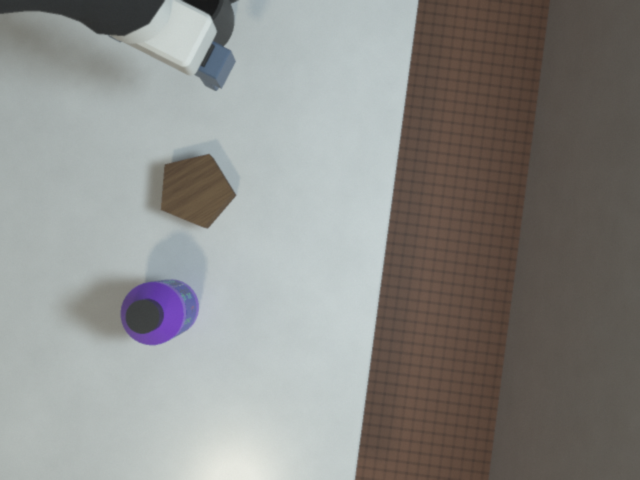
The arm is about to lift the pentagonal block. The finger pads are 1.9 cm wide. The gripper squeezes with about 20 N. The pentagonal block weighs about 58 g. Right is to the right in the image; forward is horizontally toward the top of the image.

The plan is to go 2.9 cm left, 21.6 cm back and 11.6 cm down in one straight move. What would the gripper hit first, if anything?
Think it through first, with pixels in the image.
Path of the gripper's tip: (168, 54) to (162, 318)
Height above the table: 14.5 cm to 2.9 cm
After 21.5 cm, the body of the gripper hits the bottle at (137, 300).
Answer: The bottle
